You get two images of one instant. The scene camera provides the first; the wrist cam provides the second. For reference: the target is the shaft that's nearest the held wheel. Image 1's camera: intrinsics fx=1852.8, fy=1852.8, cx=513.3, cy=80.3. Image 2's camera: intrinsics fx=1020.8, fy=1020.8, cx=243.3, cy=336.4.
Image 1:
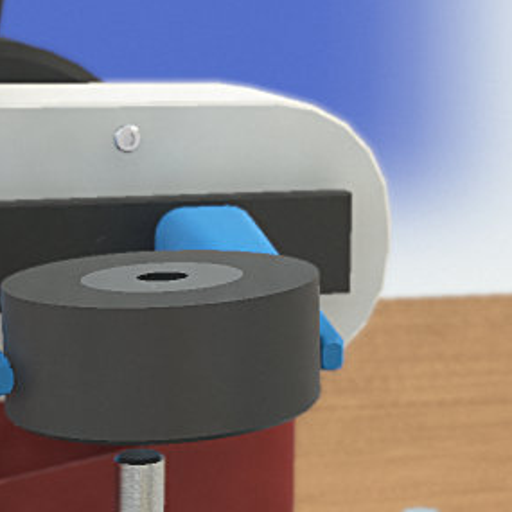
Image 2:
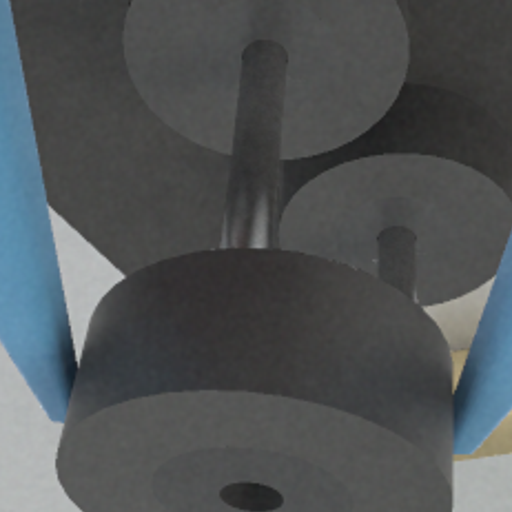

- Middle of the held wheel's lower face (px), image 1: [165, 404]
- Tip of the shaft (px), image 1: [139, 454]
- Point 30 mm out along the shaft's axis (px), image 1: [142, 233]
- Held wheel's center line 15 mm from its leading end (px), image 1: [162, 295]
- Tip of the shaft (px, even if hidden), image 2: [239, 322]
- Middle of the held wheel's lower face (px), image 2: [268, 361]
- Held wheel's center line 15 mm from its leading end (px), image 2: [254, 475]
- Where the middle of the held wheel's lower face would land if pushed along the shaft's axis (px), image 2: [271, 318]
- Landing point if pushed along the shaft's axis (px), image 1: [164, 449]
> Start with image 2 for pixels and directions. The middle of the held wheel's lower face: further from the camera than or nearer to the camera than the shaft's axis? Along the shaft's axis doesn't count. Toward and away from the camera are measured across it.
Nearer
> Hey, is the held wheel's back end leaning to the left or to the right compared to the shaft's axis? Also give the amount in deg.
Left, 2.2 degrees
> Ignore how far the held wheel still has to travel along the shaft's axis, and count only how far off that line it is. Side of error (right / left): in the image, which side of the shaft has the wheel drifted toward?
Right
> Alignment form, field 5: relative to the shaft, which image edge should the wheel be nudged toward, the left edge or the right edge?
Left edge
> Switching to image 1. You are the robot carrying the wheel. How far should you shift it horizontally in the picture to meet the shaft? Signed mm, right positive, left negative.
-3.4 mm
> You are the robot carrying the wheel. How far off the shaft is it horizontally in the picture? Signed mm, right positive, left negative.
+3.4 mm
